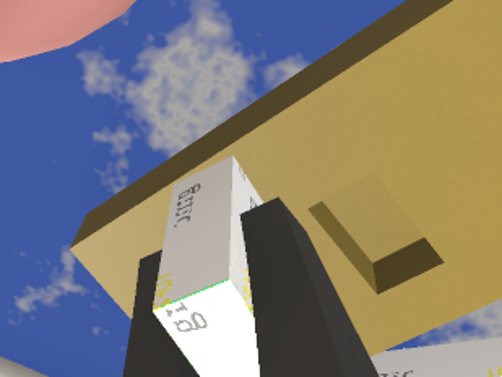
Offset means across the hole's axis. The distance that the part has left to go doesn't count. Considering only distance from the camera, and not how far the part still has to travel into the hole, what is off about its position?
It is too close to the camera
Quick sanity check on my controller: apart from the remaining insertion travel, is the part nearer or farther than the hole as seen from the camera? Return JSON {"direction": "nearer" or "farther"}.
{"direction": "nearer"}
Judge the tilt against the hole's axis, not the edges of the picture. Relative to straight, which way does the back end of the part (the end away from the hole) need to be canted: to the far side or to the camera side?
Camera side
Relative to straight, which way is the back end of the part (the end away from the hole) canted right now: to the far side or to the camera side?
Far side
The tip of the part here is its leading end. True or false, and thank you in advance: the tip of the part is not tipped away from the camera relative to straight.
True
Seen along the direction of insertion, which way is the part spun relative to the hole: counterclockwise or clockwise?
It's spun clockwise.
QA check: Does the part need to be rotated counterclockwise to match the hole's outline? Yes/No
Yes
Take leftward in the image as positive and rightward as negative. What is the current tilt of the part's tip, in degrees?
3°
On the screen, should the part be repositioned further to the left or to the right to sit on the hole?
It should be repositioned further to the right.
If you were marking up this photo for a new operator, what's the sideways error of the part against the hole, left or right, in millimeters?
Left, 25.8 mm
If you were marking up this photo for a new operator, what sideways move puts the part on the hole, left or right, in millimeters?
Right, 25.8 mm
